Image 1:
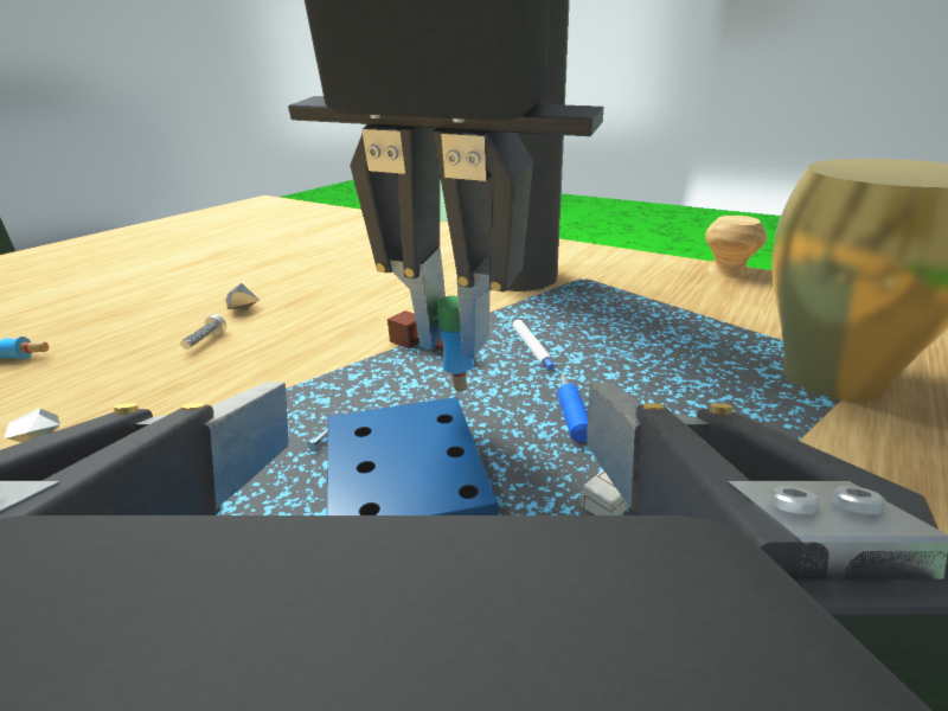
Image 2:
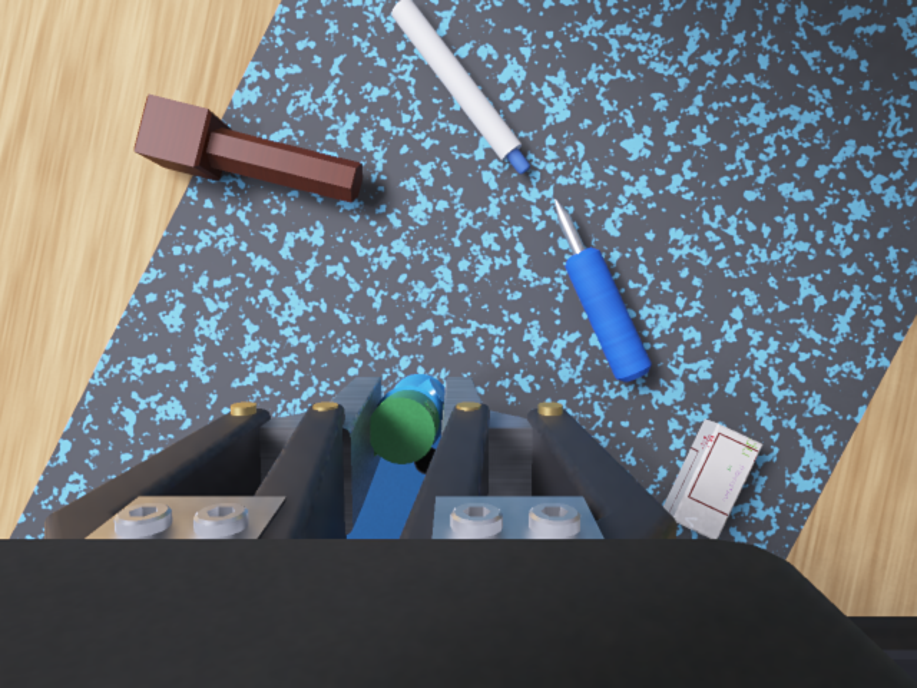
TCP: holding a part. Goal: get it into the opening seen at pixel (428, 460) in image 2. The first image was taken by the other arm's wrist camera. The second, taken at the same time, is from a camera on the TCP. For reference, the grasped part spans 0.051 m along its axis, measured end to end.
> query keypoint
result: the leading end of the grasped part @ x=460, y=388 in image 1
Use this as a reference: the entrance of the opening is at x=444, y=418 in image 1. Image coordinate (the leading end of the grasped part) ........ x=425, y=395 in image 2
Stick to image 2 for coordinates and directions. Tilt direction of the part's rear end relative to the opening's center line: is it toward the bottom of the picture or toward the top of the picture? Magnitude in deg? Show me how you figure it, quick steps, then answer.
Tip at x=425, y=395
50 mm back along its center line: x=402, y=429
If it were straight, that would be at x=405, y=414
The difference has a component of 15.8 px toward the bottom of the picture
At about 4.51 px/mm, that's 15.8 / 4.51 = 3.5 mm
Its rear end leans asin(3.5 / 50) = 4° that way, so its tip points toward the top of the picture
So: 4° down
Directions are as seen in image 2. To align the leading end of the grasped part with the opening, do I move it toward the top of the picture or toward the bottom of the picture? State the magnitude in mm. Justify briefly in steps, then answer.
Tip at x=425, y=395, opening at x=428, y=460
Gap along the axis ≈ 6.4 mm
Pushed straight in, it lands at x=427, y=393
Its miss has a component of 67.0 px toward the top of the picture
Scale that way ≈ 3.24 px/mm
Offset = 67.0 / 3.24 = 20.7 mm
So: 20.7 mm down
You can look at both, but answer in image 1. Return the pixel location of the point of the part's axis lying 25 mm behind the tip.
x=456, y=348
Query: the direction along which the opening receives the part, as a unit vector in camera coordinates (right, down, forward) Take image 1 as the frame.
[0.03, 0.88, 0.47]
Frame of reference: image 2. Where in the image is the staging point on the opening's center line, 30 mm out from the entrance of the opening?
x=418, y=481
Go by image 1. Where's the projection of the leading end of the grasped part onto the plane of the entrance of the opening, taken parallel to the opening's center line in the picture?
x=460, y=398
